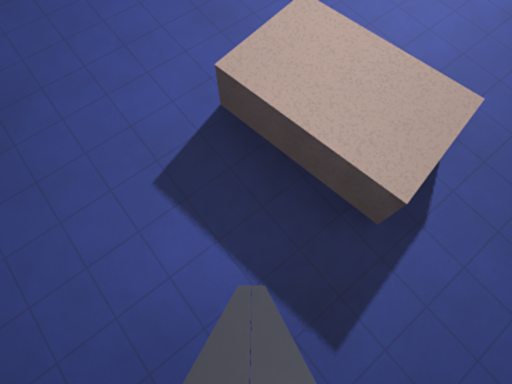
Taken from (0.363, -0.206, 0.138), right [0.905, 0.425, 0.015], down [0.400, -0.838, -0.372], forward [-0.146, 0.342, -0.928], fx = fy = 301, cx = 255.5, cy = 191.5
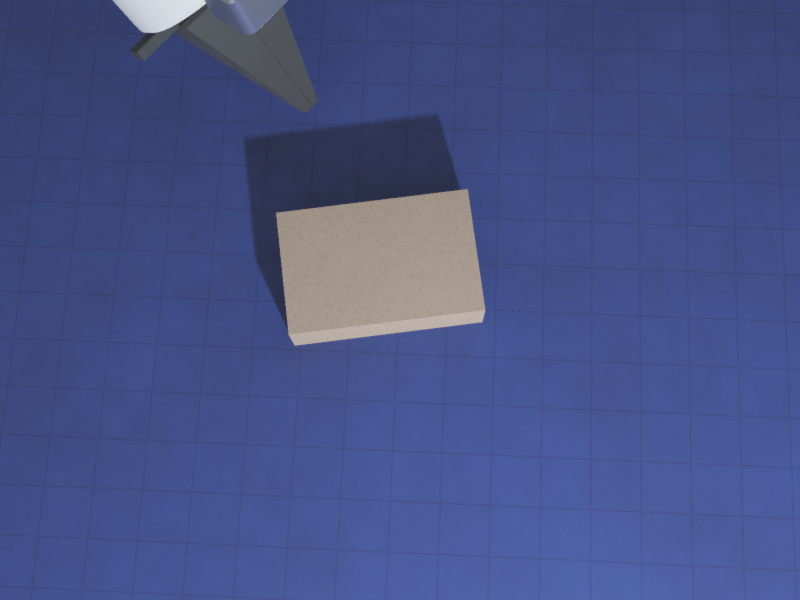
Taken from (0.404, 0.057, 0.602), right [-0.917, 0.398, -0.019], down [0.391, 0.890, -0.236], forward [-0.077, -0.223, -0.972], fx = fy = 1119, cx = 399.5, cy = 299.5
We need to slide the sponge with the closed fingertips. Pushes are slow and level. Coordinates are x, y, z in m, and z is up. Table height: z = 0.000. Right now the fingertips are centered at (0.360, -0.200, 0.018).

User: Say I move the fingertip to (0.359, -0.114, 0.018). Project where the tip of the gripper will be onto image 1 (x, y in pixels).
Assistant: (326, 120)

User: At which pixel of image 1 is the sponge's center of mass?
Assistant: (338, 101)

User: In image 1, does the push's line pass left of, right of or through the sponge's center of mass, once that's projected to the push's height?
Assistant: Through it

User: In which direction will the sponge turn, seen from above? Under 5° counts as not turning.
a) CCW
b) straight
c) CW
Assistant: b

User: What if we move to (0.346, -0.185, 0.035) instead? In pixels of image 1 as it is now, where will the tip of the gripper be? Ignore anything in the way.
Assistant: (232, 230)

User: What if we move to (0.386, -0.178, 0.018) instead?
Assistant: (334, 268)

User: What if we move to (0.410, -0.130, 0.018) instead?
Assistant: (425, 191)
